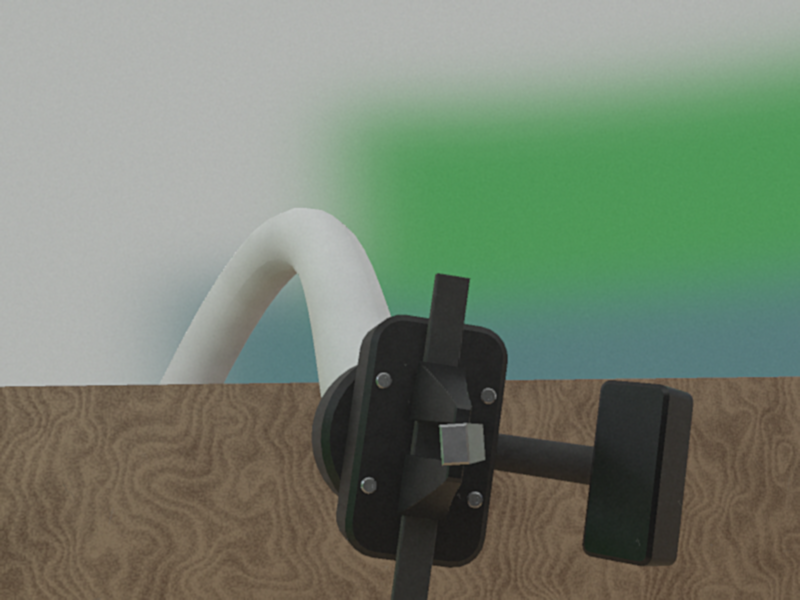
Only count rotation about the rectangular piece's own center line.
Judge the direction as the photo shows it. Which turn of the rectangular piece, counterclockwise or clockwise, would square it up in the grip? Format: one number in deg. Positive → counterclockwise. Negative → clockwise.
-11
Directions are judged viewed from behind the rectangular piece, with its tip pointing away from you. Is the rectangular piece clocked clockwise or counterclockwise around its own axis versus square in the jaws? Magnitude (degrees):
clockwise, 11°
